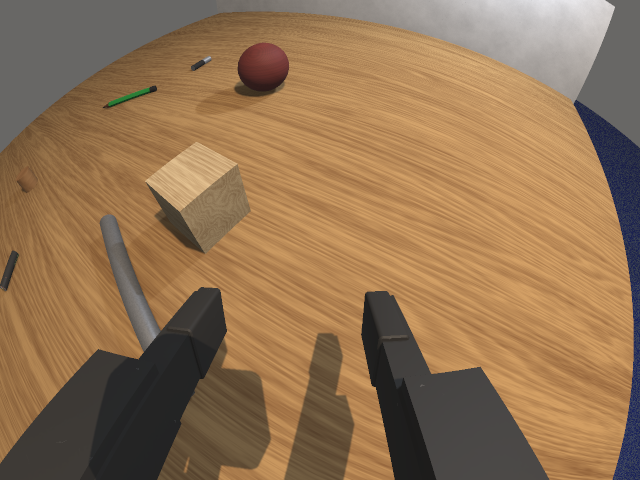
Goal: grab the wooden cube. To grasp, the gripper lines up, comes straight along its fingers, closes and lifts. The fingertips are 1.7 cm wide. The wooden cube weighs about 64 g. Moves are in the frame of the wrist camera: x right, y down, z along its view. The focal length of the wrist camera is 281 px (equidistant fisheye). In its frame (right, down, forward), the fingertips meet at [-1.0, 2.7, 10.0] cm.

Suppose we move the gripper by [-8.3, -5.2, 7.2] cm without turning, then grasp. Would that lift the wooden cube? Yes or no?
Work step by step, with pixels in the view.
Open fingertips: [151, 204] and [216, 201]
Their height above the table: 3.0 cm
Way in: a finger hits the wooden cube at [208, 190].
Answer: No

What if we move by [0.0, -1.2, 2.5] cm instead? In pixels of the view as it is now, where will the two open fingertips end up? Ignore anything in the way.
[240, 272] and [354, 274]

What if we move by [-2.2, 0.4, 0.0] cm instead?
[176, 317] and [304, 326]
